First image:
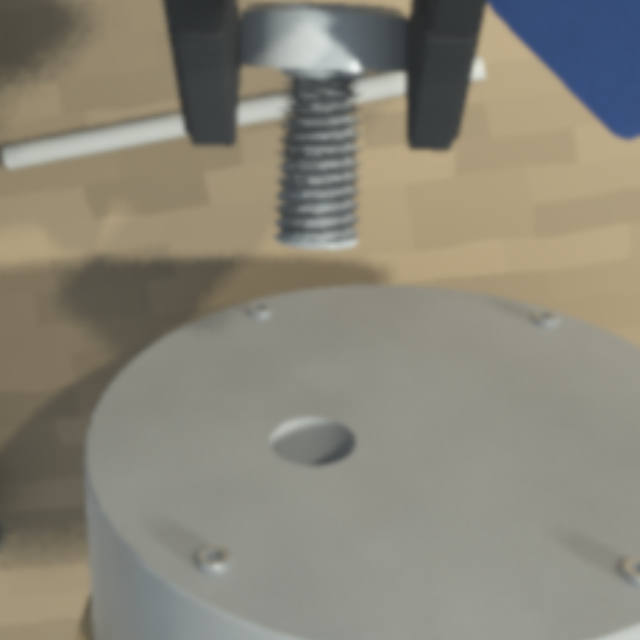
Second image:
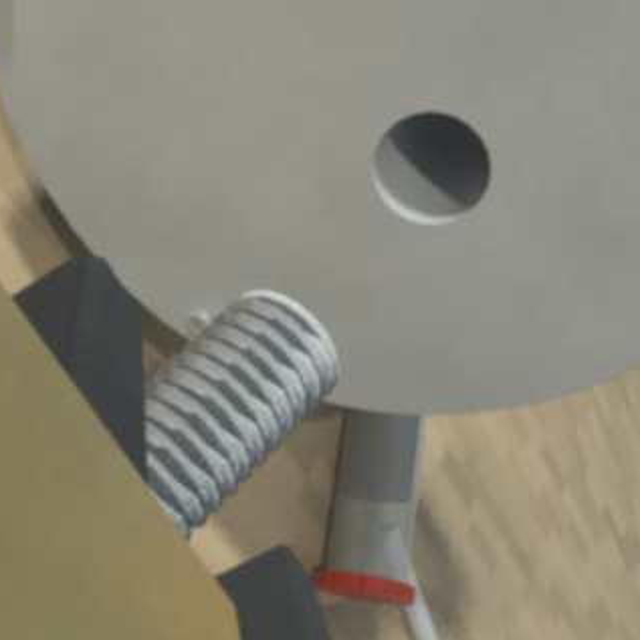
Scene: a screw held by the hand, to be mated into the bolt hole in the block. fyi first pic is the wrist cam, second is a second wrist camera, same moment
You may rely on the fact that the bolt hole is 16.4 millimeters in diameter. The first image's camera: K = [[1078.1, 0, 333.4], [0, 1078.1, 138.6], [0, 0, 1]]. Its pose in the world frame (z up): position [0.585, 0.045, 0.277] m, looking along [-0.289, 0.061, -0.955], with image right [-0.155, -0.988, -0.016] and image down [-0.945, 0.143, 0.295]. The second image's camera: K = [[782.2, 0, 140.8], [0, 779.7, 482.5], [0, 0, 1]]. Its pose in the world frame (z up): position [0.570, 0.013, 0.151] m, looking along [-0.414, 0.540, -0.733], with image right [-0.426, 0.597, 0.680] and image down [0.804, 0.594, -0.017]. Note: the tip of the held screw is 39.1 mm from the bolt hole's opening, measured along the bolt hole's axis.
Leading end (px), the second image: (285, 343)
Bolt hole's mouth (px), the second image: (429, 170)
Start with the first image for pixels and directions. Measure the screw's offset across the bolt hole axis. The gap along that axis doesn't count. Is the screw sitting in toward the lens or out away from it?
out
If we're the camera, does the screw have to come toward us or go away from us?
toward us
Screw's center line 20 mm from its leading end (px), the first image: (320, 132)
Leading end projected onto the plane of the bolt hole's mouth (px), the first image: (312, 429)
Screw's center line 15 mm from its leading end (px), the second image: (204, 423)
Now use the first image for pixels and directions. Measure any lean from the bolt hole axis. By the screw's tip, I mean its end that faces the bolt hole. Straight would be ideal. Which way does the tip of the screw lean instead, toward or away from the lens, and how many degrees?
Toward the lens, 13°
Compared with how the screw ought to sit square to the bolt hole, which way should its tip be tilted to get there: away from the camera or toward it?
Away from the camera
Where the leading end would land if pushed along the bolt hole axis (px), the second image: (403, 181)
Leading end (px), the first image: (316, 242)
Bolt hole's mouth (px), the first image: (313, 440)
